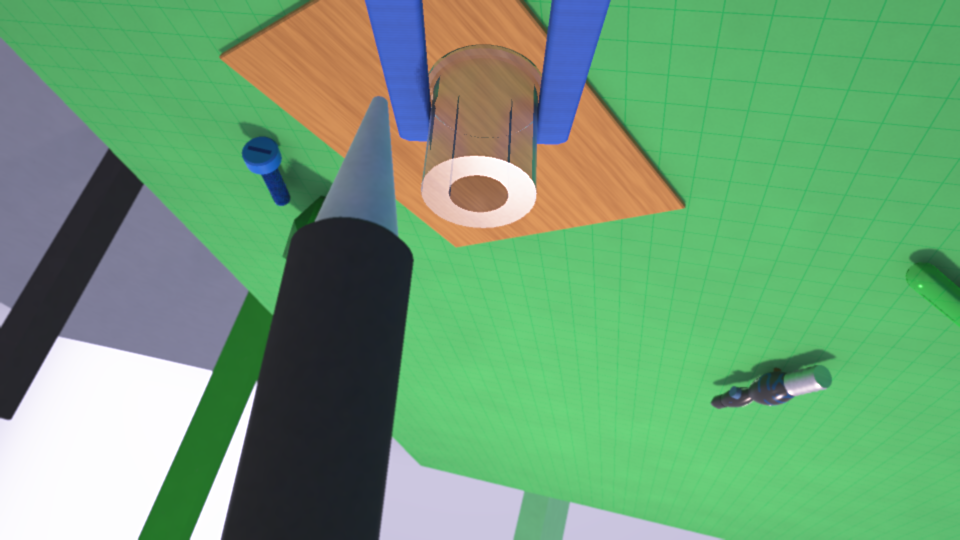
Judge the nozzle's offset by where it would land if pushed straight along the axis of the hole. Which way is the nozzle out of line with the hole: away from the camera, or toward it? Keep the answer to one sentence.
It is out of line toward the camera.
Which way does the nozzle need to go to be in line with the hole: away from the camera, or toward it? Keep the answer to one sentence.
It needs to go away from the camera.
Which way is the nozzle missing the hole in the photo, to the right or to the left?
It's missing it to the left.
